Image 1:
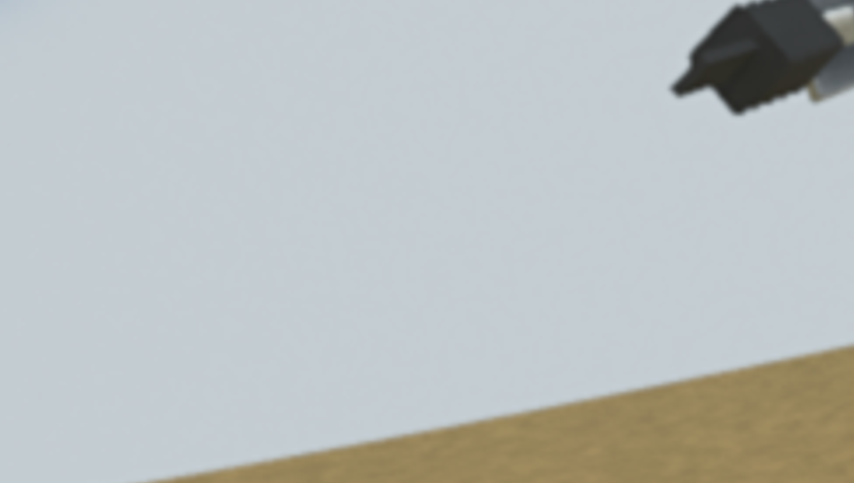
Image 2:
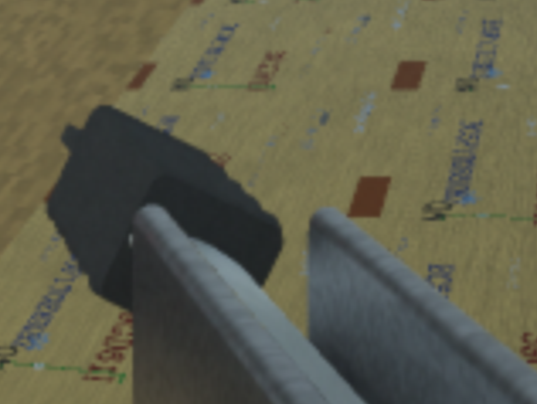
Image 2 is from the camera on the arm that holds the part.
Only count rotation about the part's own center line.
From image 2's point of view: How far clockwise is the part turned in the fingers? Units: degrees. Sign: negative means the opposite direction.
26
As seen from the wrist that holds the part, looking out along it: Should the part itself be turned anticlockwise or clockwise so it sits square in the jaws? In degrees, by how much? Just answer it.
26° anticlockwise
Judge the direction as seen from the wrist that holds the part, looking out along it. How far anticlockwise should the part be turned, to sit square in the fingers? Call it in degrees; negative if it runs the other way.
26
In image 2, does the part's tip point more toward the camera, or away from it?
away
